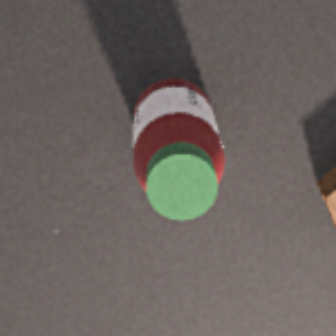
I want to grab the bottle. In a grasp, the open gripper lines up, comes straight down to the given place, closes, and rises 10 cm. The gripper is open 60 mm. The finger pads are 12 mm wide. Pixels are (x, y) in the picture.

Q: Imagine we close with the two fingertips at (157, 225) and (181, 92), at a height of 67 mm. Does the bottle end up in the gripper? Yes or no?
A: Yes
